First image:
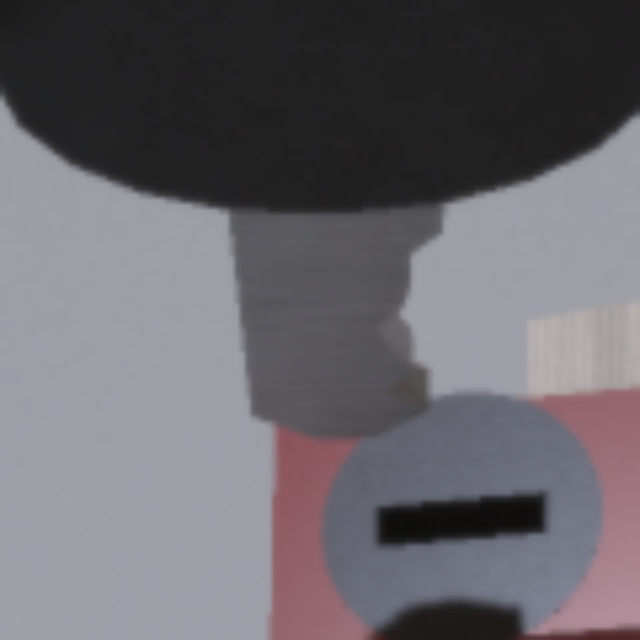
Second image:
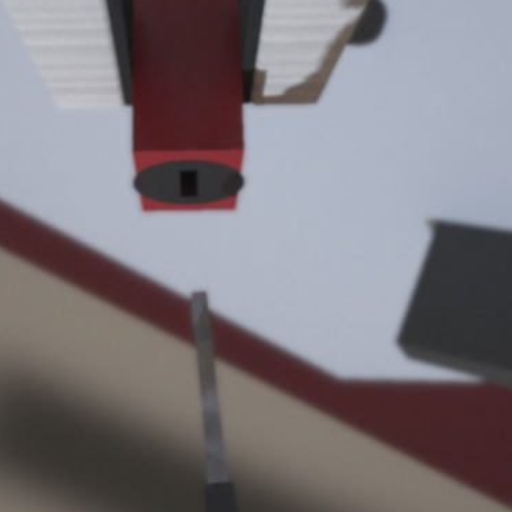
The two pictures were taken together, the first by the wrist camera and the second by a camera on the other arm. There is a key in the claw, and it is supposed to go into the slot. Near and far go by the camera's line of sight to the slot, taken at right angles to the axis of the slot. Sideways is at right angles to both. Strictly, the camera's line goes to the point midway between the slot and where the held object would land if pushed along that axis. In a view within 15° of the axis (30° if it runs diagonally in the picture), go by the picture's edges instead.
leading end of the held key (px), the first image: [345, 418]
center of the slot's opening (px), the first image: [461, 520]
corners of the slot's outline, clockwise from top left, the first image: [376, 507], [546, 491], [547, 533], [376, 548]
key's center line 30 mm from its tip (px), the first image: [333, 92]
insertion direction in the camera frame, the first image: [0.20, 0.39, 0.90]
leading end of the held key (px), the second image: [199, 295]
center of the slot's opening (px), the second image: [188, 183]
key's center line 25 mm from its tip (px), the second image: [220, 502]
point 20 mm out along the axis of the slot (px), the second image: [190, 338]
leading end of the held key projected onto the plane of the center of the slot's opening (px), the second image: [197, 191]
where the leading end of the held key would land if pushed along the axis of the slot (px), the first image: [408, 544]
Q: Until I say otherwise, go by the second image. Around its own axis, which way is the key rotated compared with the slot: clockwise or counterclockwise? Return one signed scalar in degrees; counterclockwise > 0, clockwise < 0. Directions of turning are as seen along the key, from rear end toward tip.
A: 2
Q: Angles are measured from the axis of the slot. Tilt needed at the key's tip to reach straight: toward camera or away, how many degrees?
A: Toward, 12°
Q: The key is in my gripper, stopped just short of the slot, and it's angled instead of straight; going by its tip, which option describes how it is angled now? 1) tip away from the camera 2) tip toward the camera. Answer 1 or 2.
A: 1
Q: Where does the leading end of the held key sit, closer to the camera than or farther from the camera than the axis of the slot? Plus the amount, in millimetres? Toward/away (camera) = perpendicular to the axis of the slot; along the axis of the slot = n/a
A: farther, 2.7 mm
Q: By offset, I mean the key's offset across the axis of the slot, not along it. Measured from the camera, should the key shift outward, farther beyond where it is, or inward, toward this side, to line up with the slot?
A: Inward
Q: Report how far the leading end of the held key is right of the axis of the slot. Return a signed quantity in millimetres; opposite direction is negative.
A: 1.1
